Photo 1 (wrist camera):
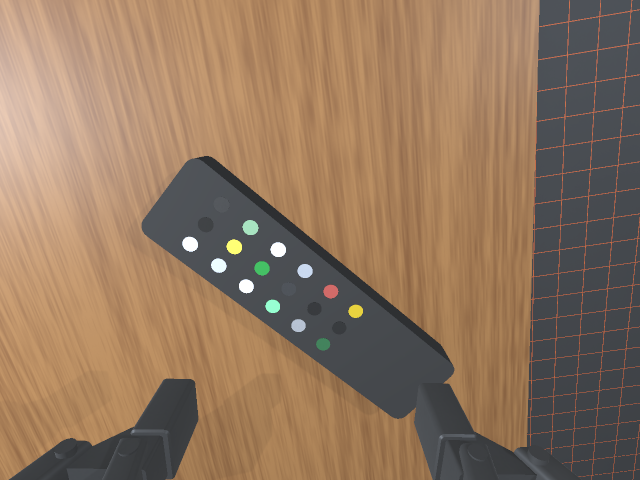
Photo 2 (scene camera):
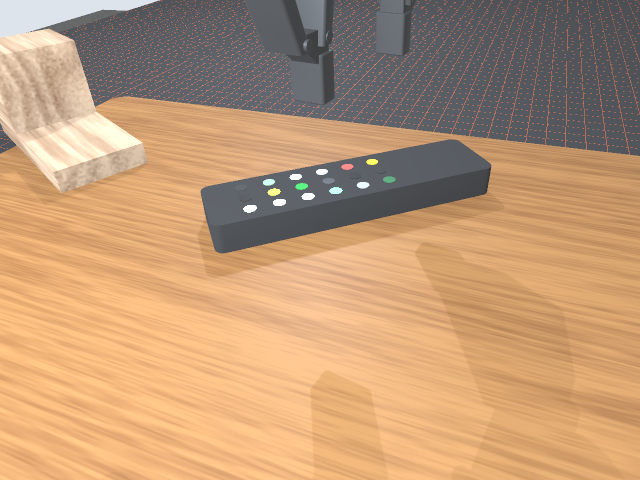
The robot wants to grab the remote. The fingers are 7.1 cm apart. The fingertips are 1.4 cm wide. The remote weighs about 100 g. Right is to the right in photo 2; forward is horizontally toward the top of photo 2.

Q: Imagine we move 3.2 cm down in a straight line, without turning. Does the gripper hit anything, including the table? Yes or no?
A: No
